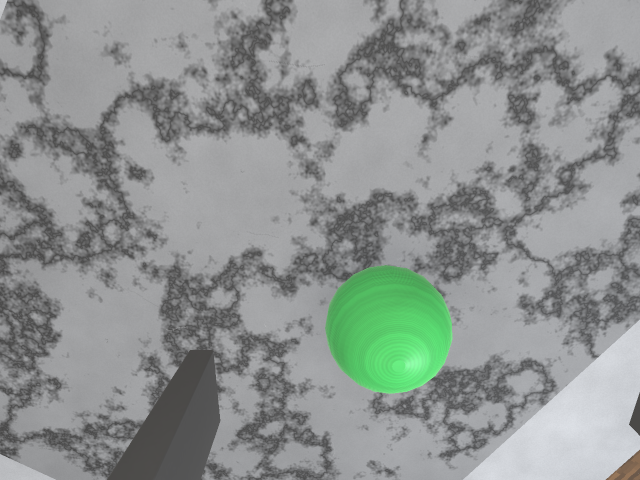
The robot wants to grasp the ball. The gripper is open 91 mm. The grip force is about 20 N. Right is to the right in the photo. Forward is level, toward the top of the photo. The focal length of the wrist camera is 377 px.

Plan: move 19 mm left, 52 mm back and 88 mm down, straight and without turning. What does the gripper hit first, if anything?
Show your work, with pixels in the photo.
Path of the gripper's tip: (427, 389) to (329, 352)
Height above the table: 118 mm to 31 mm
After 85 mm, a finger hits the ball at (446, 350).
Answer: The ball

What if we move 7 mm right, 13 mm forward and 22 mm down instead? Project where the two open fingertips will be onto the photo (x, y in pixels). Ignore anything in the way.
(263, 287) and (613, 289)

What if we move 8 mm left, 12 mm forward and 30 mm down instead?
(213, 278) and (538, 281)
